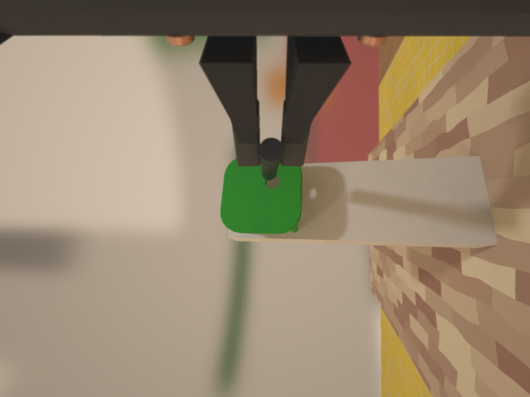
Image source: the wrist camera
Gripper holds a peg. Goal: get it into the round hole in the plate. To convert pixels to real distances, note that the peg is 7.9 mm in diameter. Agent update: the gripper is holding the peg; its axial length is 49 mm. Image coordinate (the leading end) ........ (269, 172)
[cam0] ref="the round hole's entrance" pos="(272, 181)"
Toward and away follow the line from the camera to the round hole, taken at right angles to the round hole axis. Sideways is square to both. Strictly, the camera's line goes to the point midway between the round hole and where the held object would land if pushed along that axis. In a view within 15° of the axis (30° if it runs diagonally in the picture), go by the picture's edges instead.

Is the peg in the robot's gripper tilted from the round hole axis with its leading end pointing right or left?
Left
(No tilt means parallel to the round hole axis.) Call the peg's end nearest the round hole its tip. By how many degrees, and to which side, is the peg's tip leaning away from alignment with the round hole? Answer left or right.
5 degrees, left
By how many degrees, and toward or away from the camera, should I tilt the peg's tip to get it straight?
18 degrees, toward the camera.
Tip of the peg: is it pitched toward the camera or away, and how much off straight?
Away, 18°
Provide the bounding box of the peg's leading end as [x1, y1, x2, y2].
[261, 165, 276, 180]
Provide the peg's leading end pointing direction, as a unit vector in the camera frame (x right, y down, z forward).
[0.00, 0.05, 1.00]
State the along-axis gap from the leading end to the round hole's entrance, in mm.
12.9 mm
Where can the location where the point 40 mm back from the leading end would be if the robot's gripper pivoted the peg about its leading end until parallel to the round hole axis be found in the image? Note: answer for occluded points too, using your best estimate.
(246, 131)
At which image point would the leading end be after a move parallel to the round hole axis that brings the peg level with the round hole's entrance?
(273, 181)
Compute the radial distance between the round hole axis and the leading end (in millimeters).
0.7 mm
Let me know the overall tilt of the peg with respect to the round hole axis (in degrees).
19 degrees
